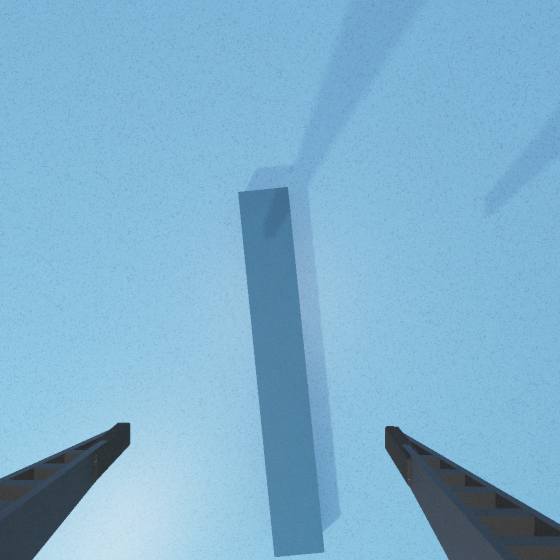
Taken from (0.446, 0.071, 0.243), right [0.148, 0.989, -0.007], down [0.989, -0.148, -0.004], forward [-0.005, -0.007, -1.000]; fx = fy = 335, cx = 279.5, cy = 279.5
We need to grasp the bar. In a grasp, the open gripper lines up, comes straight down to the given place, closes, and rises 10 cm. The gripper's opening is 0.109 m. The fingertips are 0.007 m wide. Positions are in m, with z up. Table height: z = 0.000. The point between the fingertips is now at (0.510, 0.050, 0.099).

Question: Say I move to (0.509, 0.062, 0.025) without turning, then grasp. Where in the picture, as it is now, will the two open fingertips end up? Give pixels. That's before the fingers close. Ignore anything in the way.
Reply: (200, 377) and (368, 379)

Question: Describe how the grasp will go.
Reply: The fingers miss it, and close on air.

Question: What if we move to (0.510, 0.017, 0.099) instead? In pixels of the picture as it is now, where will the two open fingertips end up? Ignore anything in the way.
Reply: (55, 444) and (308, 448)

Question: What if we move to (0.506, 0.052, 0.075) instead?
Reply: (153, 403) and (371, 406)

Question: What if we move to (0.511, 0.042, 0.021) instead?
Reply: (171, 383) and (336, 386)

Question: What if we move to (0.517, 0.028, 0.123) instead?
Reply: (41, 492) and (345, 496)
